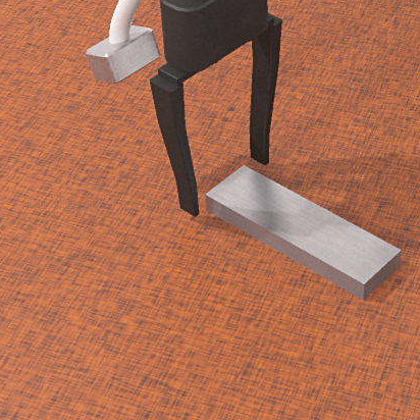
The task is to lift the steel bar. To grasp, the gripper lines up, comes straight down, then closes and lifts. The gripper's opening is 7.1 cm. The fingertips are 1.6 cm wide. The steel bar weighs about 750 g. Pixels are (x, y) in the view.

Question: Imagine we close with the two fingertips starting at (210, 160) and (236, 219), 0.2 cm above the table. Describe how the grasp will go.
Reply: A finger hits the steel bar on the way in.
